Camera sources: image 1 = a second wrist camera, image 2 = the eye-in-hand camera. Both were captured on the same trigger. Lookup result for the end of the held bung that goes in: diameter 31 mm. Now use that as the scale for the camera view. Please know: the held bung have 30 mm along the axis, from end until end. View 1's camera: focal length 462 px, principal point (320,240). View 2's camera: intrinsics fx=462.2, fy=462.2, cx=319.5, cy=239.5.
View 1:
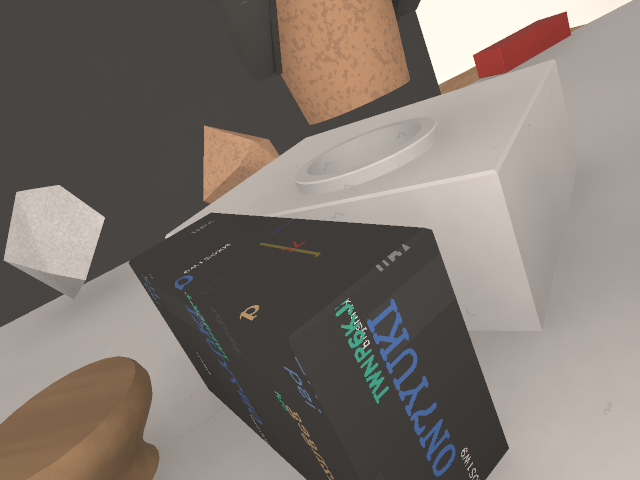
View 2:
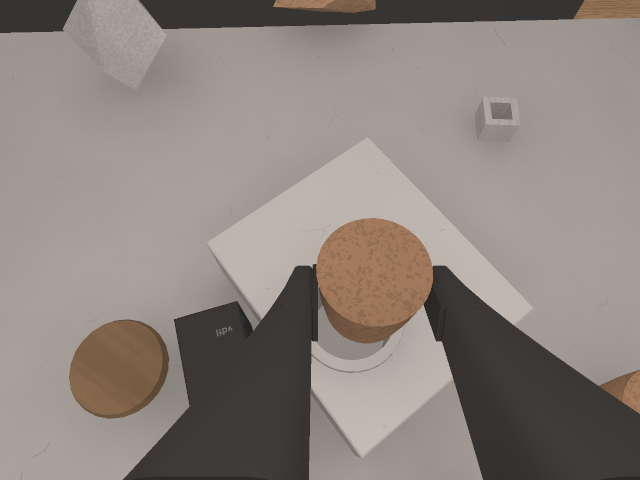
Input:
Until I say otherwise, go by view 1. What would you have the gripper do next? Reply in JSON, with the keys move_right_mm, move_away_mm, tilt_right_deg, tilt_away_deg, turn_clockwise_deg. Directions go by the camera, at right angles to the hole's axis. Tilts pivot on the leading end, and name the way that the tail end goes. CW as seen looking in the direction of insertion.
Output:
{"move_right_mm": -3.2, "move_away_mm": -3.1, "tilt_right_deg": 1, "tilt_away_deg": -2, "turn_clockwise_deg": 0}
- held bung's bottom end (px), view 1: (358,101)
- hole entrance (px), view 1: (362,148)
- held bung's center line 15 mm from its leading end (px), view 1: (335,43)
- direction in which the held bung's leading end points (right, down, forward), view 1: [0.40, 0.86, 0.31]
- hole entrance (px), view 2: (351,315)
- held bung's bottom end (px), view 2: (365,303)
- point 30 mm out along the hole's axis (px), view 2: (357,291)
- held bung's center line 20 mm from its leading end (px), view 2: (370,282)
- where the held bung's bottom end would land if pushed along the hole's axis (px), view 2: (362,311)
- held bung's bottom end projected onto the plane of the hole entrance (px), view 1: (373,141)
